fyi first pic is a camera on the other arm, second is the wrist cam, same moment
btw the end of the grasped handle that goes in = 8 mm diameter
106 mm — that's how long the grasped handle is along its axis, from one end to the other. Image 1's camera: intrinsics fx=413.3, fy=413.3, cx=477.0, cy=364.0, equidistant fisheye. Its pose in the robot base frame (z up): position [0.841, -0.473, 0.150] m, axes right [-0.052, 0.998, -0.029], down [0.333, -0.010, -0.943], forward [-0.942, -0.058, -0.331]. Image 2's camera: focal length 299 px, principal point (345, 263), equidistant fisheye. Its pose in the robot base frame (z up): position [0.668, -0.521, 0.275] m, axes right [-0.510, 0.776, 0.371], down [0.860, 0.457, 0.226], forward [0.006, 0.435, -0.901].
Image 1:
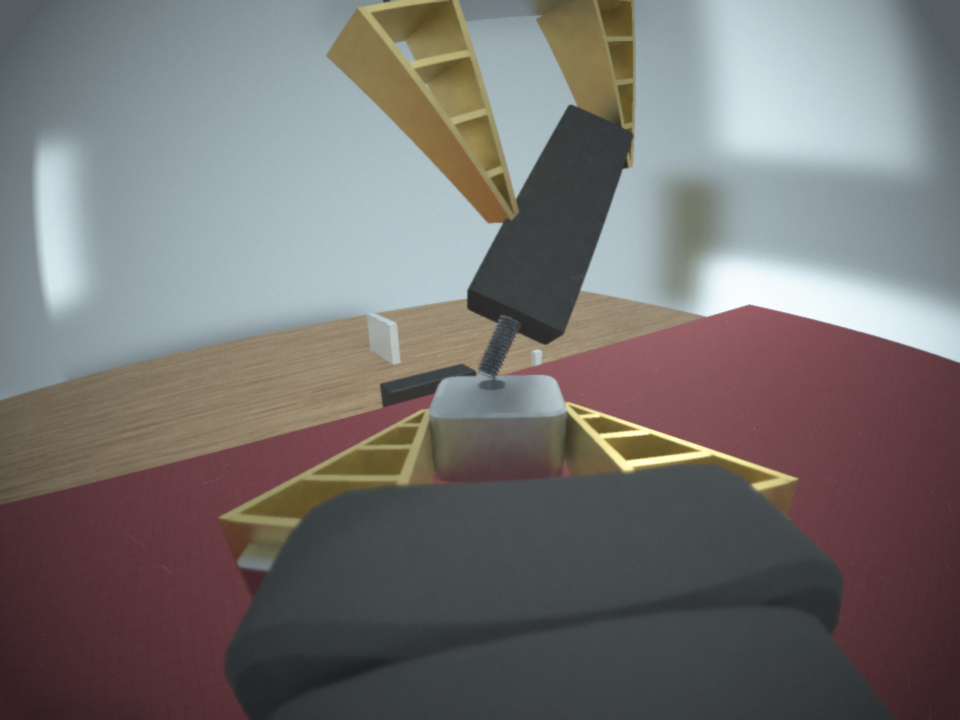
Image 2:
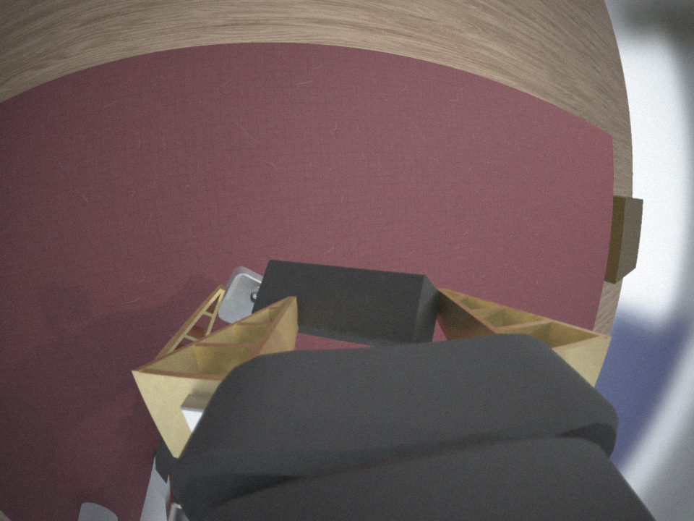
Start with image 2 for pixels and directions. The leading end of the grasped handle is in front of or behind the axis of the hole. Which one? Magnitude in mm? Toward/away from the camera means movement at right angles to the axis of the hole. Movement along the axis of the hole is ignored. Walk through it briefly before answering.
Image 2: leading end at (256, 292), hole at (257, 297)
Image 1: leading end at (485, 375), hole at (492, 384)
Let g be the gap along the axis, d the offset away from image 2's camera, and s the offset to the right in image 2
s ≈ 0.6 mm
In image 2 it looks -2.7 mm out along the axis: 0.31 g + 0.95 d - 0.01 s = -2.7
In image 1 it looks 3.1 mm out along the axis: 0.94 g - 0.24 d + 0.25 s = 3.1
Solving: g = 2.2 mm, d = -3.6 mm
Answer: In front, 3.6 mm
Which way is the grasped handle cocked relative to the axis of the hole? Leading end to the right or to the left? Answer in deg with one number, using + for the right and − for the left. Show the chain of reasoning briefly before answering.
Leading end at (256, 292)
50 mm back along its center line: (320, 302)
If it were straight, that would be at (268, 323)
The difference has a component of 58.0 px to the right
At about 2.07 px/mm, that's 58.0 / 2.07 = 28.0 mm
Its rear end leans asin(28.0 / 50) = 34° that way, so its leading end points to the left
Answer: -34
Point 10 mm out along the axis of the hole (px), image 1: (491, 355)
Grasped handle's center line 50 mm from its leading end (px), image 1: (543, 247)
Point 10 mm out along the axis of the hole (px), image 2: (259, 302)
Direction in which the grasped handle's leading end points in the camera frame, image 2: [-0.83, -0.04, 0.56]
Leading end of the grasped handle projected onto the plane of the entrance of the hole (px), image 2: (256, 291)
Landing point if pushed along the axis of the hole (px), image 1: (485, 381)
